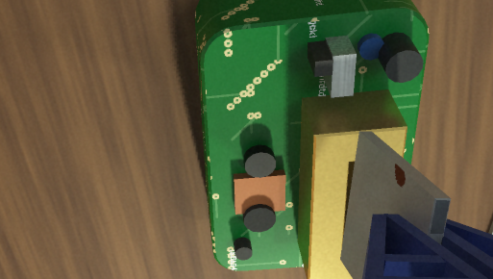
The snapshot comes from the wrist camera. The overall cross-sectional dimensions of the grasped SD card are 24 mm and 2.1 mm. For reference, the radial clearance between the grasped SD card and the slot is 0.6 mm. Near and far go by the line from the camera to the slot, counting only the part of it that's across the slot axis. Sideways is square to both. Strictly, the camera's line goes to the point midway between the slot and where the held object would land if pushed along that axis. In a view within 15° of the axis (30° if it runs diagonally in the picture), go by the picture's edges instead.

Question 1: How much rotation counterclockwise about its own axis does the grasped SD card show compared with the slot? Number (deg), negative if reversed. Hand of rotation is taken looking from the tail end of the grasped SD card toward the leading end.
-9

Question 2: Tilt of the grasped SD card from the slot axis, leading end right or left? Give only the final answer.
Left

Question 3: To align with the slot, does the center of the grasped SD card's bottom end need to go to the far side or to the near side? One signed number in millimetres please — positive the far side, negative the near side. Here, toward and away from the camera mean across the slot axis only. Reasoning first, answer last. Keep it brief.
Leading end at (355, 197), slot at (353, 212)
Gap along the axis ≈ 12.6 mm
Pushed straight in, it lands at (340, 155)
Its miss has a component of 58.3 px to the near side
Scale that way ≈ 3.98 px/mm
Offset = 58.3 / 3.98 = 14.6 mm
Final answer: 14.6

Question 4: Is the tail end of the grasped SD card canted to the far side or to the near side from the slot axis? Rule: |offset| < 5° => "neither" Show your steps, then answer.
Leading end at (355, 197)
10 mm back along its center line: (373, 219)
If it were straight, that would be at (368, 234)
The difference has a component of 11.5 px to the near side
At about 4.51 px/mm, that's 11.5 / 4.51 = 2.5 mm
Its tail end leans asin(2.5 / 10) = 14° that way, so its leading end points to the far side
Final answer: Near side
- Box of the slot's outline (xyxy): [341, 160, 367, 259]
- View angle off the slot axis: 42°
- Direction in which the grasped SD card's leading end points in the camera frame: [0.02, -0.36, 0.93]
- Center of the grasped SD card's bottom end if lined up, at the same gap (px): (368, 255)
